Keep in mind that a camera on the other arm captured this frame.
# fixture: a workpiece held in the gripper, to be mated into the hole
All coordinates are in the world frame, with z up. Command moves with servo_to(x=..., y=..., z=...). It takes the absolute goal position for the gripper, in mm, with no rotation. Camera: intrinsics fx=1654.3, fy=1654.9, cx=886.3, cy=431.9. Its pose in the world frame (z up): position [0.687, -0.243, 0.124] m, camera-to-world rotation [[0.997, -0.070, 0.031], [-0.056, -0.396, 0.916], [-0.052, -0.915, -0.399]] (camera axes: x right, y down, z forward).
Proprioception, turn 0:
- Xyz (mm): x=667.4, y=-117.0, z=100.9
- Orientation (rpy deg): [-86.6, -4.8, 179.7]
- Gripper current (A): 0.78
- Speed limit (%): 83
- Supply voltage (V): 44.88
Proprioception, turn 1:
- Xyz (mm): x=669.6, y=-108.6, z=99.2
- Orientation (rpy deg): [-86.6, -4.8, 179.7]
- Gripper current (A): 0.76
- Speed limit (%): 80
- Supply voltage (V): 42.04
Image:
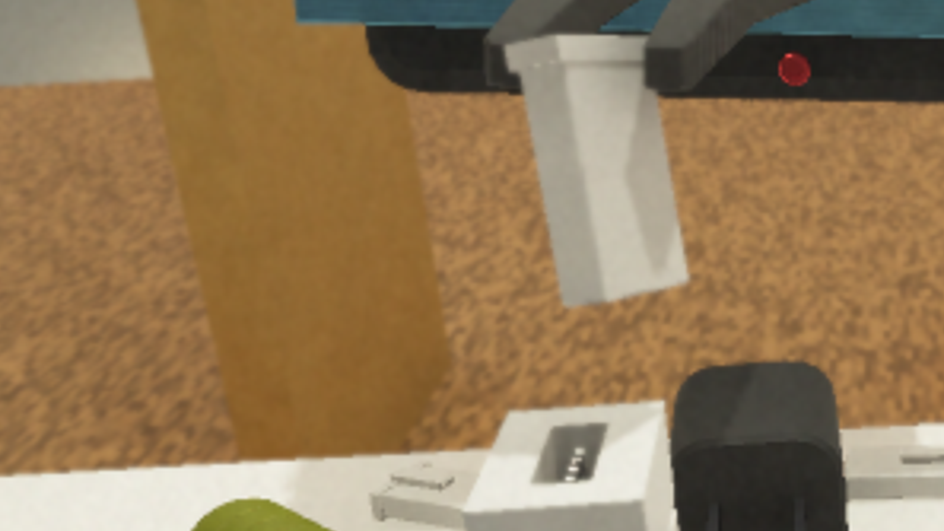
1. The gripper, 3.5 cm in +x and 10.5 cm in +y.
servo_to(x=704.6, y=-3.6, z=99.2)
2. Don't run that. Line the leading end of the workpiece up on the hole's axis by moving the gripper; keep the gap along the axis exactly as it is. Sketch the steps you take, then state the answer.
Now at x=669.6, y=-108.6, z=99.2
Move by x=-5.7, y=-4.8, z=0.2
x: 669.6 - 5.7 = 663.9
y: -108.6 - 4.8 = -113.4
z: 99.2 + 0.2 = 99.4
Answer: servo_to(x=663.9, y=-113.4, z=99.4)
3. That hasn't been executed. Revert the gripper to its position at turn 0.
servo_to(x=667.4, y=-117.0, z=100.9)
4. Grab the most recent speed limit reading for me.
80%
